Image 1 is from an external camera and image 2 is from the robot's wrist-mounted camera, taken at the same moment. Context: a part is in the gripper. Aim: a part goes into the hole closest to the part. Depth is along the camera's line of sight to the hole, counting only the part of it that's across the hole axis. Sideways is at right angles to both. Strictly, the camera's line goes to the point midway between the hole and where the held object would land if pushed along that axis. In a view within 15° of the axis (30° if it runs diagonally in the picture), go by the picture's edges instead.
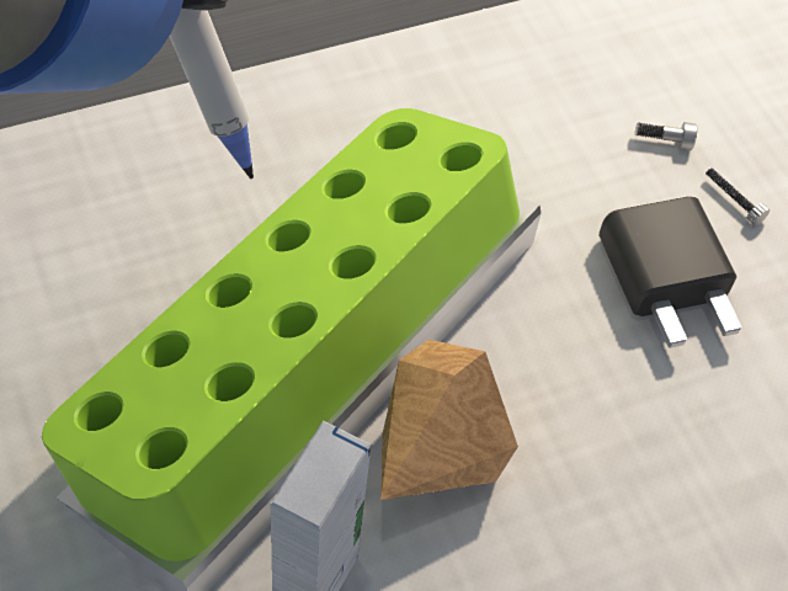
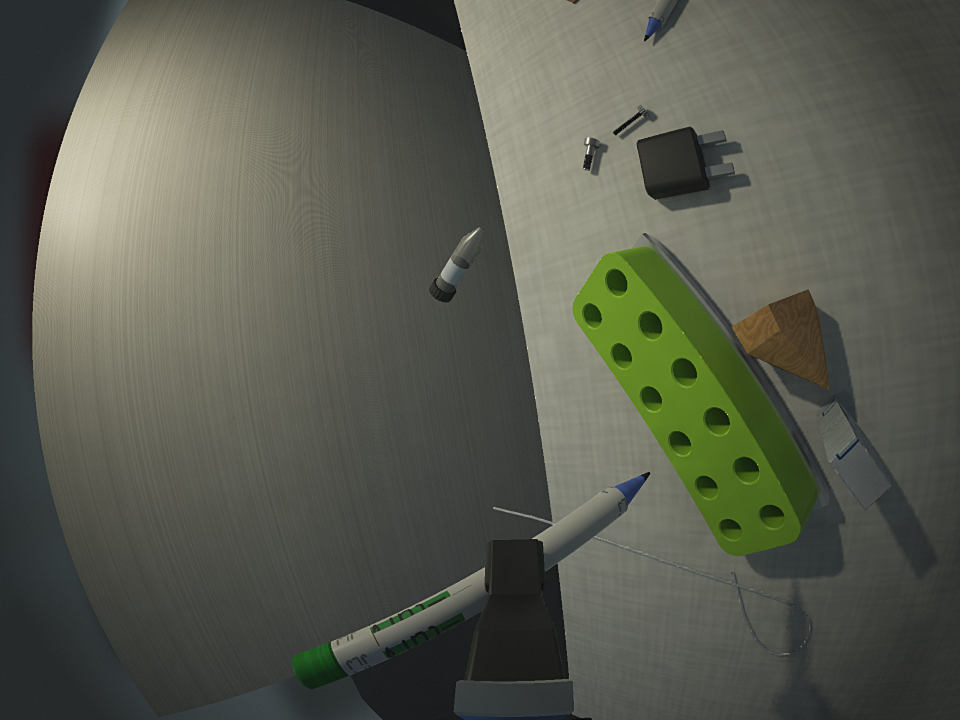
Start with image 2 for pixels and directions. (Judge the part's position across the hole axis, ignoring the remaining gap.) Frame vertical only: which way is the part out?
Toward the top
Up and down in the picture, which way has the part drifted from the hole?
Up
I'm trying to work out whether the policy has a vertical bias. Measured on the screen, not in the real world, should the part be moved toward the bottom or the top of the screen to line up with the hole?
Bottom
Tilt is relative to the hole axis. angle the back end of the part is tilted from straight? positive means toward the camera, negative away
-2°
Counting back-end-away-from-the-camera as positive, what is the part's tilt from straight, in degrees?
2 degrees
